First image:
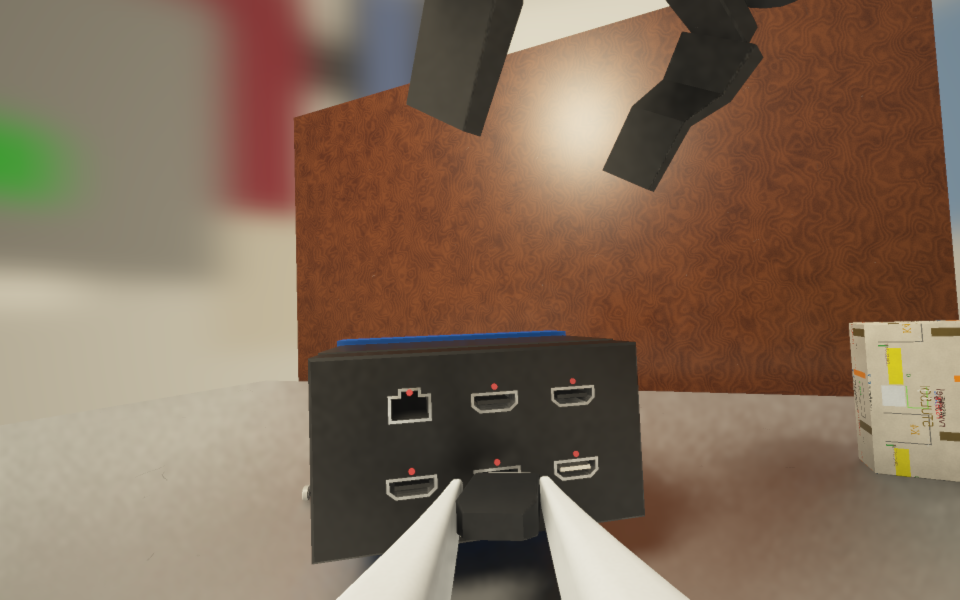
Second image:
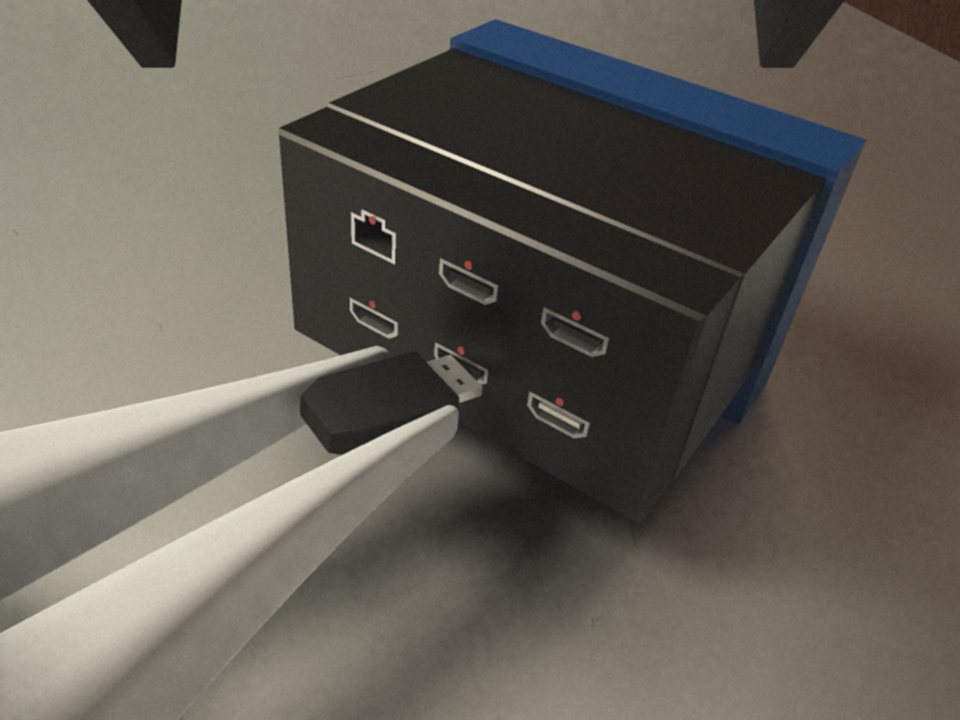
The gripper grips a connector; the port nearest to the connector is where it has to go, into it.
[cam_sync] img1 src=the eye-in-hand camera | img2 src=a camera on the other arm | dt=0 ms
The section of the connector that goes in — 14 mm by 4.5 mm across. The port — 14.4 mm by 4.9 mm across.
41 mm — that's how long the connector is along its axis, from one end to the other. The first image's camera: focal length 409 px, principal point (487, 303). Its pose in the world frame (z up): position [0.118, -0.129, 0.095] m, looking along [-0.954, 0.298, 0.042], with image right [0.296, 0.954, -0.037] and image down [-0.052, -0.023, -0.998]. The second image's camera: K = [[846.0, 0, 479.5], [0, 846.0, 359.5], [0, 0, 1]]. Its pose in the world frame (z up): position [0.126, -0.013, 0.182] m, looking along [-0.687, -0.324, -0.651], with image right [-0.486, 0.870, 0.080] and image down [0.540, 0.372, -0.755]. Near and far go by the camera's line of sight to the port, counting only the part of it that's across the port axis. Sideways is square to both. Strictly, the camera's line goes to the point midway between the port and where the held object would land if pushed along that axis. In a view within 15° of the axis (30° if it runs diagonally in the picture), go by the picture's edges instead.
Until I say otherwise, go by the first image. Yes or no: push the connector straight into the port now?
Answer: No. Tilt the connector's tail end 20° to the right and 6° toward the bottom of the picture, pivoting on its tip. Shift the connector 3.6 mm to the left. Then push it straight in.
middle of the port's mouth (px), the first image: (497, 477)
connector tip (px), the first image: (509, 479)
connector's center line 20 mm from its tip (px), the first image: (502, 498)
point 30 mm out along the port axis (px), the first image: (522, 519)
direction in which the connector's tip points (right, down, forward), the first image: [0.15, 0.15, 0.98]
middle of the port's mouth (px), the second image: (460, 366)
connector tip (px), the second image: (465, 377)
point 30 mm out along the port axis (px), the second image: (382, 432)
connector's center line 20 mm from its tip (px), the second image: (396, 398)
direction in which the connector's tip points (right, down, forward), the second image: [0.80, -0.24, 0.54]
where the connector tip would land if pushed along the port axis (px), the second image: (472, 372)
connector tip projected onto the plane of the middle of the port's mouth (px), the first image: (508, 476)

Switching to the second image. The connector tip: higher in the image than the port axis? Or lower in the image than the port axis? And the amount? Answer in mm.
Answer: 3.0 mm lower

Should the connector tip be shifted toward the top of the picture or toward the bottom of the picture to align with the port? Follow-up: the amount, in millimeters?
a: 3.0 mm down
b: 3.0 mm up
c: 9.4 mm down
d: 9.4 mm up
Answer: b
